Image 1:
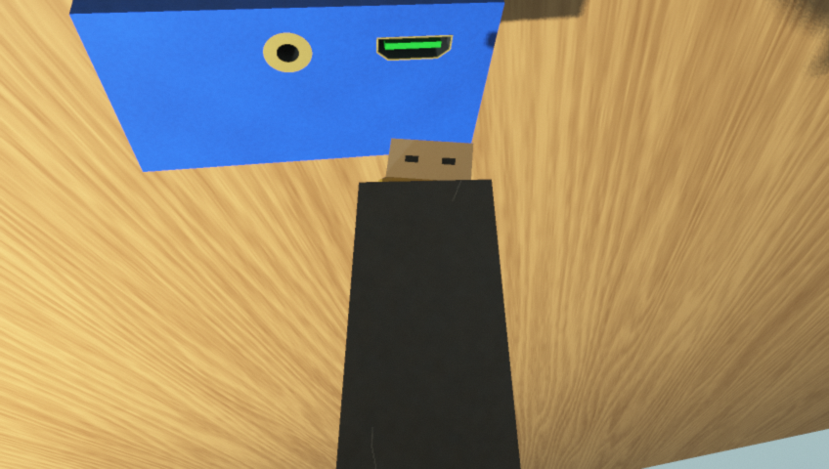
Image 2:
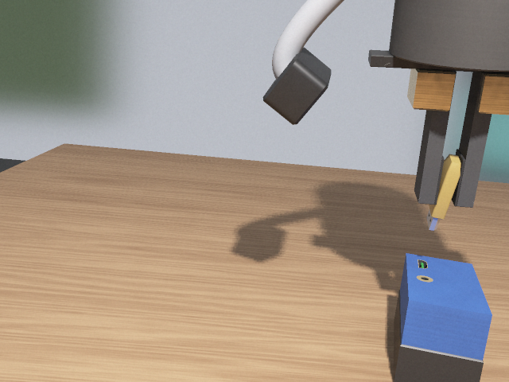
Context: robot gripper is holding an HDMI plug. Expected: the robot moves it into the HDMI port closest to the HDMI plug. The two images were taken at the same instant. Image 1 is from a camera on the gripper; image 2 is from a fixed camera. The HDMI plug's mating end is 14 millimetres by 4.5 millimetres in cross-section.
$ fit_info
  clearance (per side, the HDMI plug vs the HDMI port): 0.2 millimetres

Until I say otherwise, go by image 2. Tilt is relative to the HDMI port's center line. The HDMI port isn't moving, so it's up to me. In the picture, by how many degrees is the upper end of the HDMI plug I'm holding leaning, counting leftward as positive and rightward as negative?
-8°
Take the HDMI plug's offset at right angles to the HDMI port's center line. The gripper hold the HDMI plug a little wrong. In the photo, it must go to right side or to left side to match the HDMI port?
Left side
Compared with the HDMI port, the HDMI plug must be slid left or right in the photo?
Left
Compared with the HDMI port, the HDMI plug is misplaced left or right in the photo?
Right
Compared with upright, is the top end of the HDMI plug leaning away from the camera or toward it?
toward
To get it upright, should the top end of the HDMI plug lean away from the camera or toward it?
away
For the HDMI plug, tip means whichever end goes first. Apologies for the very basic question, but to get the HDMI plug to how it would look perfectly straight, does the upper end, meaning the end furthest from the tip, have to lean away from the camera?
Yes
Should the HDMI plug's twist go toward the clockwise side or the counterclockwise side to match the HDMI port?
clockwise
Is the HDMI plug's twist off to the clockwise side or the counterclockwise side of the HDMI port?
counterclockwise
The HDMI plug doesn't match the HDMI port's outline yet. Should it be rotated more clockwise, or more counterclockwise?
It should be rotated more clockwise.
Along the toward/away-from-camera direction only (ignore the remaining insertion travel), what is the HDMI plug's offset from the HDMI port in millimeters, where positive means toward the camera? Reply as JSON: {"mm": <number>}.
{"mm": 1}
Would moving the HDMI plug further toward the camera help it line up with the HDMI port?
No
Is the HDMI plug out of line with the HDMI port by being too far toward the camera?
Yes
